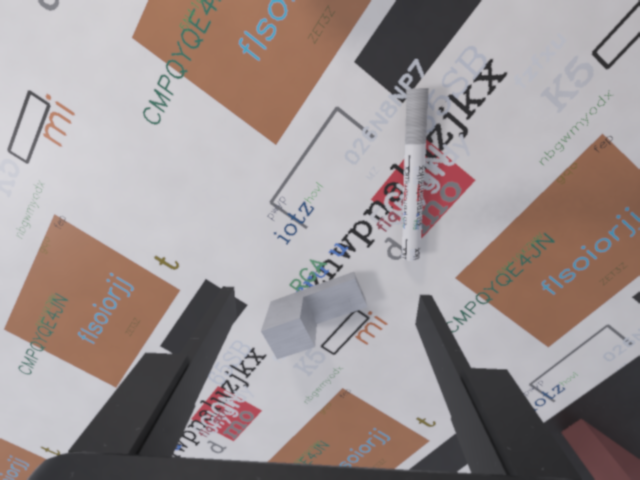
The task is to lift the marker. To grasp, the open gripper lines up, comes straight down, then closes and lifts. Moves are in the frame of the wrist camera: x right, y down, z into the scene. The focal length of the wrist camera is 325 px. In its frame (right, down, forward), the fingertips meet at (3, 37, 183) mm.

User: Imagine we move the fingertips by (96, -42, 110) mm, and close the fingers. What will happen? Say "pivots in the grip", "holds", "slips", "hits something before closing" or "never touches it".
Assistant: holds

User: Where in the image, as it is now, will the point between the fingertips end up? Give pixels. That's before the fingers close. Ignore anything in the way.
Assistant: (430, 233)

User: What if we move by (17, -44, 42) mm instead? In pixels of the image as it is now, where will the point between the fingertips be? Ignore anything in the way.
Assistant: (348, 229)

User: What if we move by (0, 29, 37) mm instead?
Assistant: (324, 336)

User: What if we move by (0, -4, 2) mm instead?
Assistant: (325, 297)

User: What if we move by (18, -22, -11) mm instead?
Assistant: (360, 268)
